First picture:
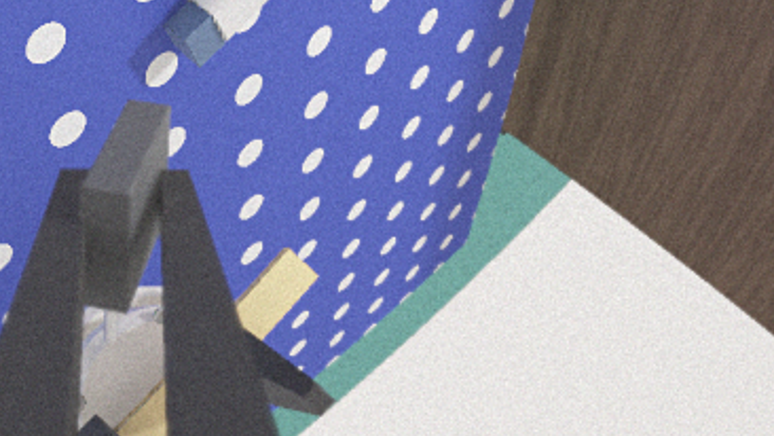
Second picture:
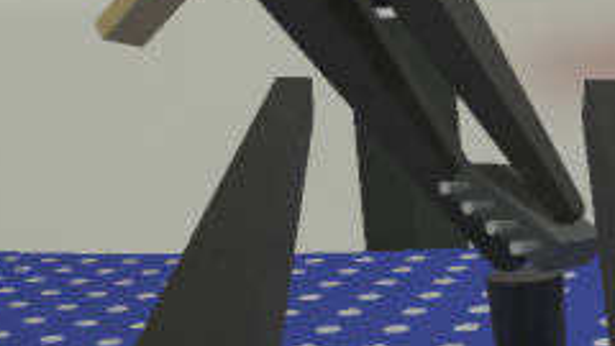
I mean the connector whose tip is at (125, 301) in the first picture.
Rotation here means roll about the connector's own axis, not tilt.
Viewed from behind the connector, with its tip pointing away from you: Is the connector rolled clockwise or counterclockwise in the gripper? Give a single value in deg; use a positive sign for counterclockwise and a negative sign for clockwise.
-15

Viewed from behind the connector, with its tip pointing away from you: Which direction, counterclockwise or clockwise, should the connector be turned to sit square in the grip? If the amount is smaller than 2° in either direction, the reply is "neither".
counterclockwise

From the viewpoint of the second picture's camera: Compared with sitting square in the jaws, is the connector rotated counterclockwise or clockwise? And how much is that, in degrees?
counterclockwise, 15°
